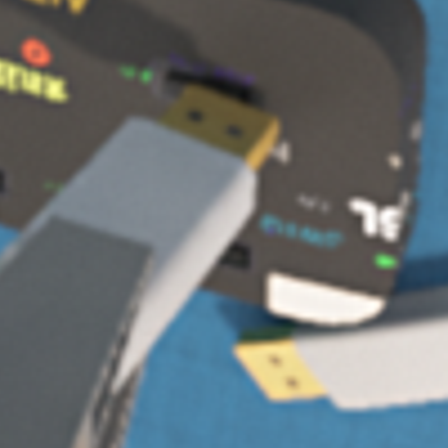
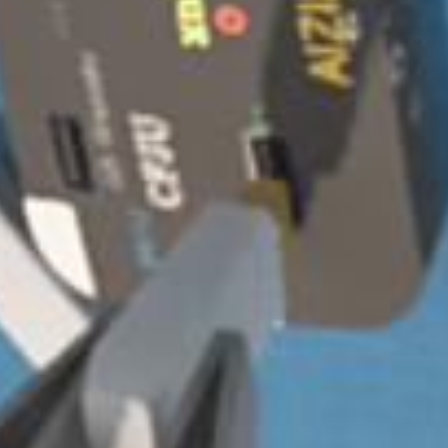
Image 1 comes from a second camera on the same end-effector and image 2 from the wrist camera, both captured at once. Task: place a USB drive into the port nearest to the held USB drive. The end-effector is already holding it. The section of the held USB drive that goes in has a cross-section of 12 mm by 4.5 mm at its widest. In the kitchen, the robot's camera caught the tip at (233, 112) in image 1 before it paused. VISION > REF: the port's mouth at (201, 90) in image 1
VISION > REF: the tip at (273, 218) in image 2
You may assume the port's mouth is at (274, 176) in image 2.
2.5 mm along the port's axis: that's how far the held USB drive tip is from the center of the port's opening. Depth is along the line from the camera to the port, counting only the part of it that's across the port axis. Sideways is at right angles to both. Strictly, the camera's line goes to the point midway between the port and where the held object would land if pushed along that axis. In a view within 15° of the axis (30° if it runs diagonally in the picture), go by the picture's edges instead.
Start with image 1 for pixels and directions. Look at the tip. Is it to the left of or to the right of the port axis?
Right

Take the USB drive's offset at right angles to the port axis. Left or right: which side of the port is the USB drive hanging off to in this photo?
right

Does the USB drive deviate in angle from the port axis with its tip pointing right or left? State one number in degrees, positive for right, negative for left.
+6

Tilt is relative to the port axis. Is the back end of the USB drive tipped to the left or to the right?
left

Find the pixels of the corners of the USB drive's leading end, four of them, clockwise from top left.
(191, 82), (279, 116), (276, 142), (189, 108)

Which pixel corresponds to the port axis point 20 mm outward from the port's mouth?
(142, 182)

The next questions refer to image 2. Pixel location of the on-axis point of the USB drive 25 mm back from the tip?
(211, 309)

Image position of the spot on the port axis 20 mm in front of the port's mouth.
(227, 259)

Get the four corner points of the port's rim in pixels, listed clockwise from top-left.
(247, 135), (285, 138), (300, 217), (263, 214)

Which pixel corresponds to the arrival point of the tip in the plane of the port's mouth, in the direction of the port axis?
(278, 208)

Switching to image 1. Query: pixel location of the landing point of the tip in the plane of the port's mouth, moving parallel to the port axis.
(240, 101)
